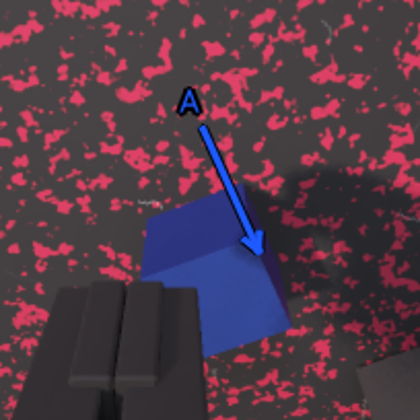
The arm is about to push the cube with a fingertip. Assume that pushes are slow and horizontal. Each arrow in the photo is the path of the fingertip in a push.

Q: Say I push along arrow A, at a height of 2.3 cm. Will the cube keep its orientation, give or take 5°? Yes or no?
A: No

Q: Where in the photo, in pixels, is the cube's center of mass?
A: [215, 270]

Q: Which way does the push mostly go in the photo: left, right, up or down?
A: down

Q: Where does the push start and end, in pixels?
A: From [202, 128] to [258, 251]
